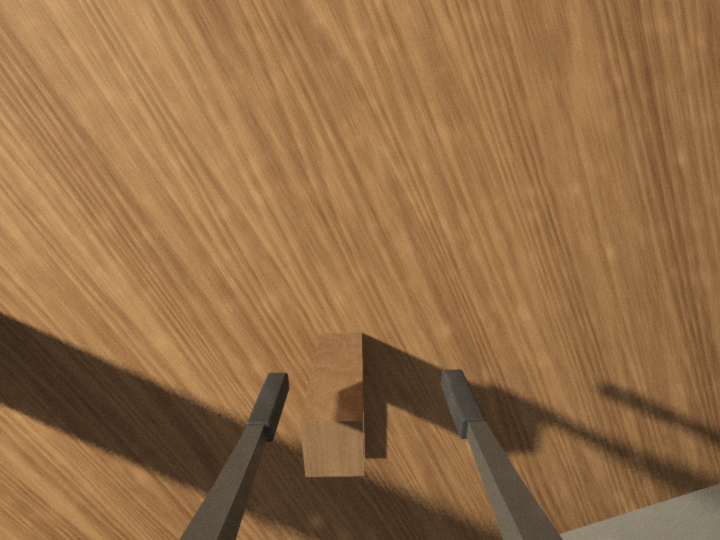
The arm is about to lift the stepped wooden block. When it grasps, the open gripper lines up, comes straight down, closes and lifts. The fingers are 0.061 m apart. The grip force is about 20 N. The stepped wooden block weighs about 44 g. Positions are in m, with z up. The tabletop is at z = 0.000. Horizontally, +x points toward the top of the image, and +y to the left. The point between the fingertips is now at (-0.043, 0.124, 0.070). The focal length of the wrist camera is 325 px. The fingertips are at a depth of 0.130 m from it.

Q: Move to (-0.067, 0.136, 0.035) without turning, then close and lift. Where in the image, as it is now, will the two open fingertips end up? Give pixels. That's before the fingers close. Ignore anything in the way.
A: (282, 377) and (397, 375)

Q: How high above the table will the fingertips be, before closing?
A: 0.035 m

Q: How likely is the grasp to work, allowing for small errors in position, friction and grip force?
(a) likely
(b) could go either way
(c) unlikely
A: a

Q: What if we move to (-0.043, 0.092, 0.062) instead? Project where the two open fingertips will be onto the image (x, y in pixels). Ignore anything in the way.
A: (368, 368) and (511, 365)

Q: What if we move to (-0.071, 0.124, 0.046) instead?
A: (302, 398) and (425, 395)
